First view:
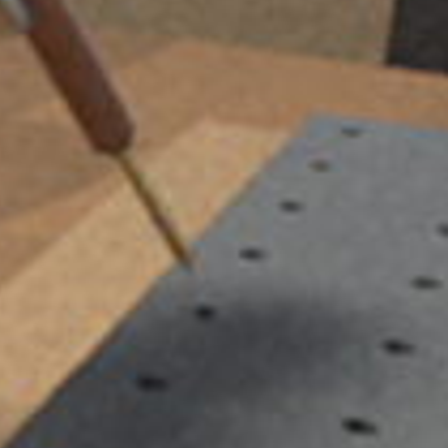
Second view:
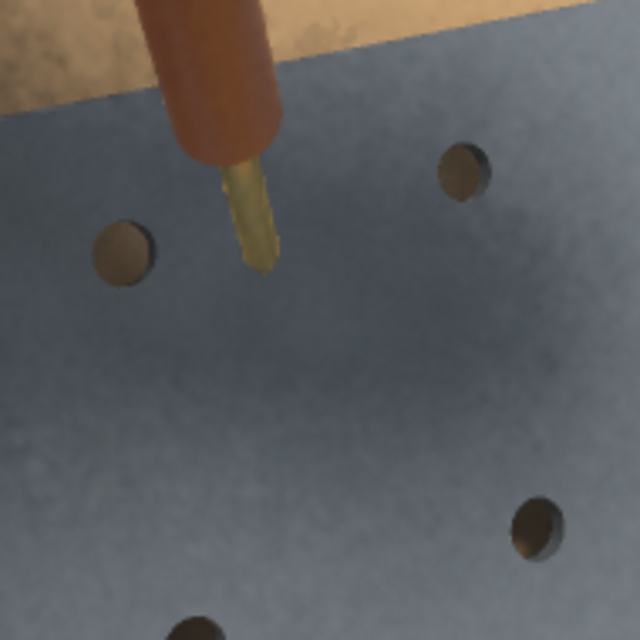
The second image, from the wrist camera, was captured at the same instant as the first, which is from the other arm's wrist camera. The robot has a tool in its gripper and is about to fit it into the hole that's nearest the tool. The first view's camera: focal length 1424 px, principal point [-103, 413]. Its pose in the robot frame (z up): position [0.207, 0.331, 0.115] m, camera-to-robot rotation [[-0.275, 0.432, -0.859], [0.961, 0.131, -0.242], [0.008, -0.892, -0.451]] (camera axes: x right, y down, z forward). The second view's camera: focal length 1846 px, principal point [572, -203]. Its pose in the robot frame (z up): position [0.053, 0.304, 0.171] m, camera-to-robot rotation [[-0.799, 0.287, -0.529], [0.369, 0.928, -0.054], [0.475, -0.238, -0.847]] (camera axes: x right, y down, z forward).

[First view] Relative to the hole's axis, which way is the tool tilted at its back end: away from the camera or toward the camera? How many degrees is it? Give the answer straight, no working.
toward, 13°
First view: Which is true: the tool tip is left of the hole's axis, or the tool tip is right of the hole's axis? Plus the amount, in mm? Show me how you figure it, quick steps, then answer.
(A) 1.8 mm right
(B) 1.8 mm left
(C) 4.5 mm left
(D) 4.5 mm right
Tip at [194, 274], hole at [151, 383]
Gap along the axis ≈ 15.6 mm
Pushed straight in, it lands at [183, 372]
Its miss has a component of 31.0 px right
Scale that way ≈ 6.85 px/mm
Offset = 31.0 / 6.85 = 4.5 mm
So: D
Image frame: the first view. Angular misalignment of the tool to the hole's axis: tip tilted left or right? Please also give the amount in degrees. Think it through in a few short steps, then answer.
Tip at [194, 274]
30 mm back along its center line: [94, 105]
If it were straight, that would be at [217, 64]
The difference has a component of 117.0 px left
At about 7.49 px/mm, that's 117.0 / 7.49 = 15.6 mm
Its back end leans asin(15.6 / 30) = 31° that way, so its tip points right
So: right, 31°
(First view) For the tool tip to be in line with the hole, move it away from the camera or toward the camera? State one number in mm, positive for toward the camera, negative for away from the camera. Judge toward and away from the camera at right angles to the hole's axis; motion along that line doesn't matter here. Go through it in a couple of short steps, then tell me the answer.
The first view: tip at [194, 274], hole at [151, 383]
The second view: tip at [266, 273], hole at [124, 253]
Let g be the gap along the axis, d the offset away from the first view's camera, and s the offset to the right in the first view
s ≈ 4.5 mm
In the first view it looks 16.0 mm out along the axis: 0.91 g + 0.42 d = 16.0
In the second view it looks 9.9 mm out along the axis: 0.26 g + 0.9 d + 0.36 s = 9.9
Solving: g = 15.4 mm, d = 4.8 mm
So: 4.8
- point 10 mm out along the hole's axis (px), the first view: [157, 319]
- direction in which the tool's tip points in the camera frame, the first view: [0.54, 0.71, 0.44]
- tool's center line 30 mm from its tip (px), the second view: [216, 71]
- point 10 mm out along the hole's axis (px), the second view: [161, 249]
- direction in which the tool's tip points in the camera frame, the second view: [-0.03, 0.61, 0.80]
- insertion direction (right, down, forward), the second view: [-0.48, 0.24, 0.85]
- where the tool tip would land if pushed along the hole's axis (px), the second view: [201, 277]
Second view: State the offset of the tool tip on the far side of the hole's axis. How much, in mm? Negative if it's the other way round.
6.1
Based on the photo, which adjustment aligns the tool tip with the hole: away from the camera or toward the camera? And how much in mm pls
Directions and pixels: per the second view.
toward, 6.1 mm
